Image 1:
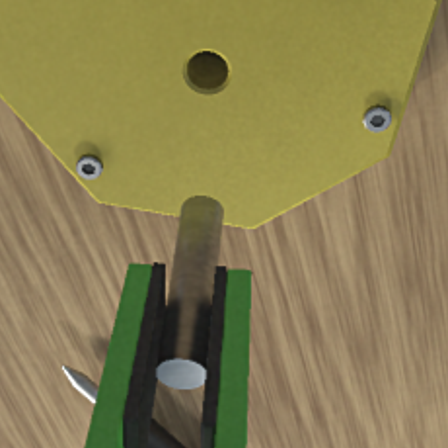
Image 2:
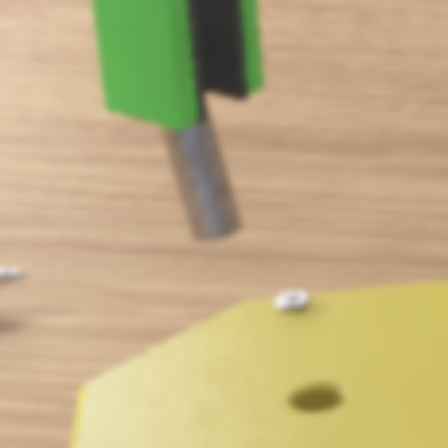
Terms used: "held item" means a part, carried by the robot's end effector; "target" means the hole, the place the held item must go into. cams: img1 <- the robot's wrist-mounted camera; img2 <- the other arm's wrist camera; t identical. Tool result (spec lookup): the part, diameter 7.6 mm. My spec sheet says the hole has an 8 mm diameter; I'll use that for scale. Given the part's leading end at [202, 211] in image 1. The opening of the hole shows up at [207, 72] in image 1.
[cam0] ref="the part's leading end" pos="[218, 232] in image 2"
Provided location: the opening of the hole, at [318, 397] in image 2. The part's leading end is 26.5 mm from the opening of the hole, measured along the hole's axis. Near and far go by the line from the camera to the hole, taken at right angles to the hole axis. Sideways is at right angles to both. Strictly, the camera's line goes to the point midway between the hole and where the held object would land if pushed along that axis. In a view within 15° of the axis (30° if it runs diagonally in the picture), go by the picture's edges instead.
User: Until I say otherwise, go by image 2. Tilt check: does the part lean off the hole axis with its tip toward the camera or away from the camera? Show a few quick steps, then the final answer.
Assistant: If it were straight, the part would be seen about 66° from end-on
It's seen about 73° from end-on
Its tail end leans 73 - 66 = 7° away from the camera, so its tip points toward the camera
Answer: Toward

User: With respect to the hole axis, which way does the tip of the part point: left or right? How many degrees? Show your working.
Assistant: Tip at [218, 232]
10 mm back along its center line: [200, 170]
If it were straight, that would be at [208, 171]
The difference has a component of 8.7 px left
At about 7.13 px/mm, that's 8.7 / 7.13 = 1.2 mm
Its tail end leans asin(1.2 / 10) = 7° that way, so its tip points right
Answer: 7 degrees right

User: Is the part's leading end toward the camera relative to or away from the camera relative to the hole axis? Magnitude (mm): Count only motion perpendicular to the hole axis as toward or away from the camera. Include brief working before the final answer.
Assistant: Image 2: tip at [218, 232], hole at [318, 397]
Image 1: tip at [202, 211], hole at [207, 72]
Let g be the gap along the axis, d the offset away from image 2's camera, and s the offset to the right in image 2
s ≈ -11.1 mm
In image 2 it looks 26.9 mm out along the axis: 0.87 g + 0.49 d + 0.01 s = 26.9
In image 1 it looks 2.8 mm across the axis (right is positive): -0.67 d - 0.74 s = 2.8
Solving: g = 26.5 mm, d = 8.1 mm
Answer: 8.1 mm away

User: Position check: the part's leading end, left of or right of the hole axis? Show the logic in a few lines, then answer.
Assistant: Tip at [218, 232], hole at [318, 397]
Gap along the axis ≈ 26.5 mm
Pushed straight in, it lands at [241, 383]
Its miss has a component of 74.5 px left
Scale that way ≈ 6.74 px/mm
Offset = 74.5 / 6.74 = 11.1 mm
Answer: Left
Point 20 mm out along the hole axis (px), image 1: [199, 123]
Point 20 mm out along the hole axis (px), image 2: [303, 283]
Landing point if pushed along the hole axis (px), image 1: [212, 135]
